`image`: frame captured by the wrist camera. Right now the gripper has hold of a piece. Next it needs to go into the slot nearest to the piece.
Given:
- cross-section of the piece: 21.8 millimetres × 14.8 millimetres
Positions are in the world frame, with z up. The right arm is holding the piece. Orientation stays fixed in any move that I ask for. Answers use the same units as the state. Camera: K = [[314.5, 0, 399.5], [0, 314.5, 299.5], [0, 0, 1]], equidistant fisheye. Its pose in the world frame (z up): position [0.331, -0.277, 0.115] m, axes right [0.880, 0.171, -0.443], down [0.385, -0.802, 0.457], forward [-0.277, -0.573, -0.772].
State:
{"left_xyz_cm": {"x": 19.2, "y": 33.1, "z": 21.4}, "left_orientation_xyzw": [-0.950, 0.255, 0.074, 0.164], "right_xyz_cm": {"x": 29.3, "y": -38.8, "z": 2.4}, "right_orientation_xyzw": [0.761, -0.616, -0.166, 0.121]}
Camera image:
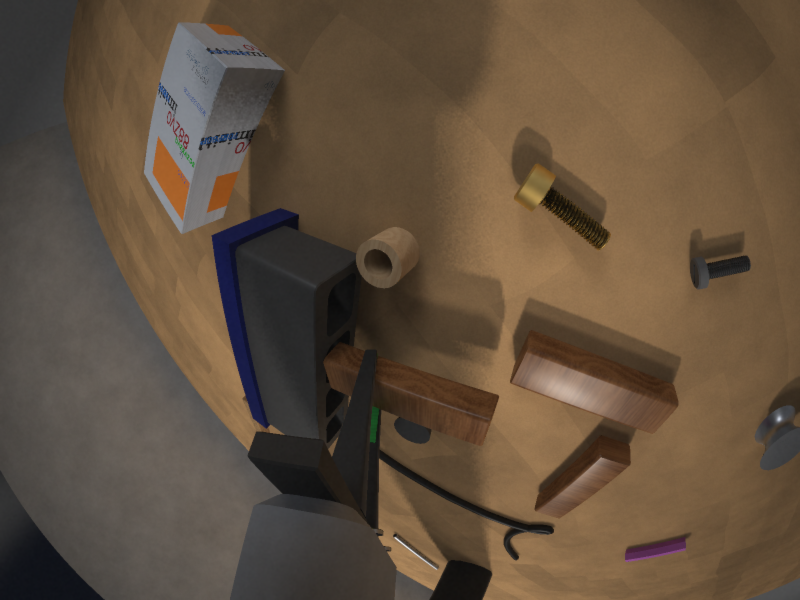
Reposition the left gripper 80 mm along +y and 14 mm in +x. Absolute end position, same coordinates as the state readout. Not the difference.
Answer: {"x": 20.6, "y": 41.1, "z": 21.4}
